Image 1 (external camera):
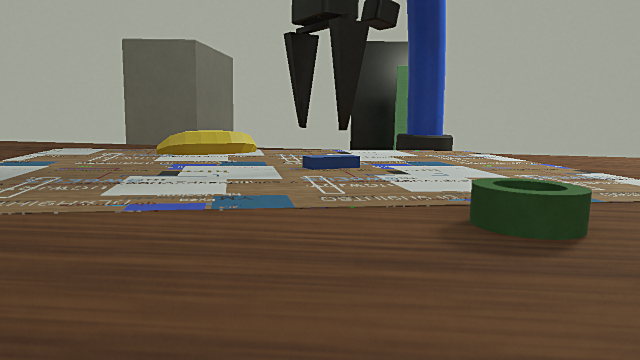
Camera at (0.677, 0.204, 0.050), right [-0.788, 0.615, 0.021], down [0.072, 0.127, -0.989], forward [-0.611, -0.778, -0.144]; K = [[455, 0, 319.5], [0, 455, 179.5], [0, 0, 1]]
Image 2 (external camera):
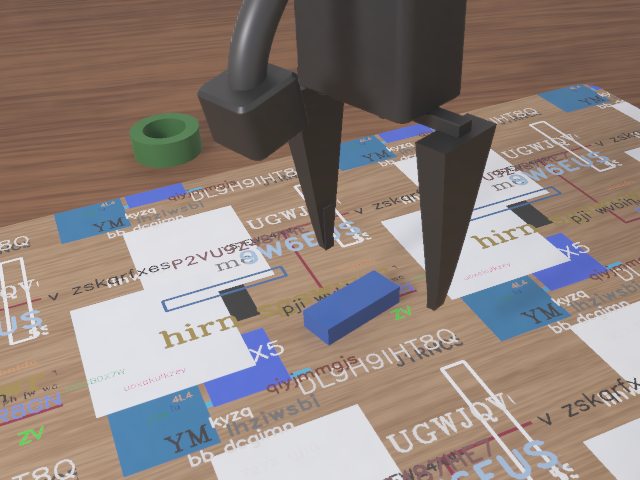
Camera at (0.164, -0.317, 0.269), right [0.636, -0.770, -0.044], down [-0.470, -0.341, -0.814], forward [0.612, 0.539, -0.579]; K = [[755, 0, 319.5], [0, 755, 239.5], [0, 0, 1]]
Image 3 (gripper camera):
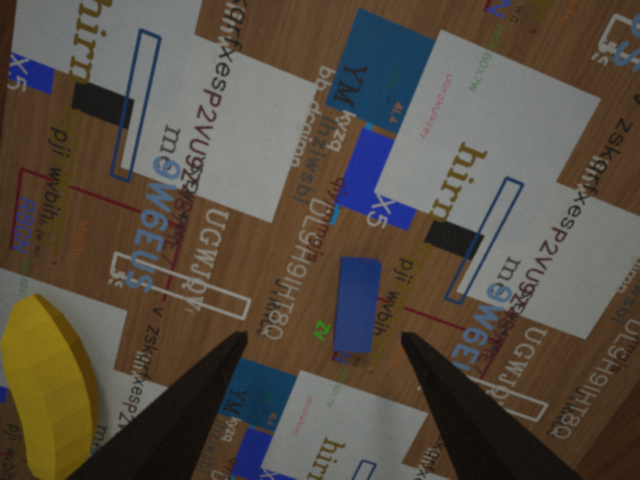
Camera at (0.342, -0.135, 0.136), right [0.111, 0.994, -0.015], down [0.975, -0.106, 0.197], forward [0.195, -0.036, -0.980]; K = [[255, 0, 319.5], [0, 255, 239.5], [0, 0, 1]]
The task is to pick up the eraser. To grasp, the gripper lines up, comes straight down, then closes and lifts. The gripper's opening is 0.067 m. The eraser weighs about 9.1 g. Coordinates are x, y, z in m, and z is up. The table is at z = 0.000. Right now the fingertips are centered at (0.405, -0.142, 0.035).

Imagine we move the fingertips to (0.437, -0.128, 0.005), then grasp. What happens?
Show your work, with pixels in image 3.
Open fingertips: (295, 354) and (411, 355)
Their height above the table: 0.005 m
Way in: clear.
Between the pads: nothing. They close 0.003 m to the side of it.
Answer: The fingers miss it, and close on air.

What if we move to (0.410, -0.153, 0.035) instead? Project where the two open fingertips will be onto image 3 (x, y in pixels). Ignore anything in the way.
(225, 348) and (376, 349)

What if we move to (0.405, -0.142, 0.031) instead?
(251, 330) and (397, 330)

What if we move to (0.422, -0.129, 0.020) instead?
(286, 348) and (418, 349)
